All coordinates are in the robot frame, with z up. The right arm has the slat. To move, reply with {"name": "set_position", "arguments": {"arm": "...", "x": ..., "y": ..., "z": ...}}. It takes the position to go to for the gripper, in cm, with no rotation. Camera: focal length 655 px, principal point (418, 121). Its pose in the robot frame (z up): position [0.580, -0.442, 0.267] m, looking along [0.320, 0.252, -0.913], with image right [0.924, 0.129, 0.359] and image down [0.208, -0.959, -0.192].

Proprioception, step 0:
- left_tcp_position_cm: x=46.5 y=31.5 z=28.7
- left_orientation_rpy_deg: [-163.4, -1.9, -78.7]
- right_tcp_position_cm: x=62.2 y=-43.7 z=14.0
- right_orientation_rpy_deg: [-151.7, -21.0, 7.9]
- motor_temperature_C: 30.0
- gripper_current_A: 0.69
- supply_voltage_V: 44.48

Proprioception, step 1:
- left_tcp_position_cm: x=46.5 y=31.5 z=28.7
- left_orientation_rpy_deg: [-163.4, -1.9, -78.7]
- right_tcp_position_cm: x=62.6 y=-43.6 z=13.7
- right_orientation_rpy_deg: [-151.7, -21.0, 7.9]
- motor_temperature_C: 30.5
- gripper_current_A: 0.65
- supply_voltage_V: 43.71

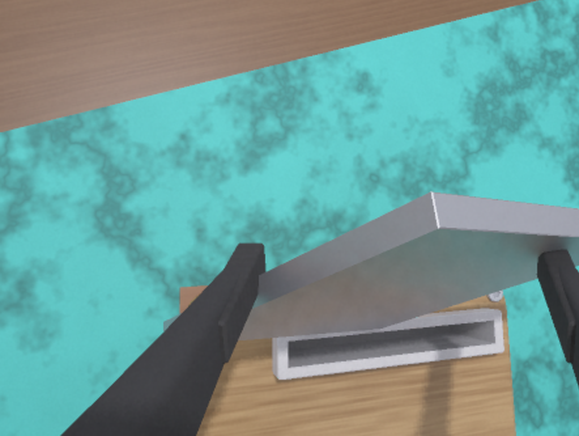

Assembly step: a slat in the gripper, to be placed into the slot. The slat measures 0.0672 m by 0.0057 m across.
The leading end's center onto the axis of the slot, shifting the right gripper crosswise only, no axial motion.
{"name": "set_position", "arguments": {"arm": "right", "x": 66.6, "y": -43.9, "z": 13.7}}
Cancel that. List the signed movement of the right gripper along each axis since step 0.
x=0.4 y=0.1 z=-0.3
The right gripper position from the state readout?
x=62.6 y=-43.6 z=13.7
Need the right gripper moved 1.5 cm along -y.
{"name": "set_position", "arguments": {"arm": "right", "x": 62.6, "y": -45.1, "z": 13.7}}
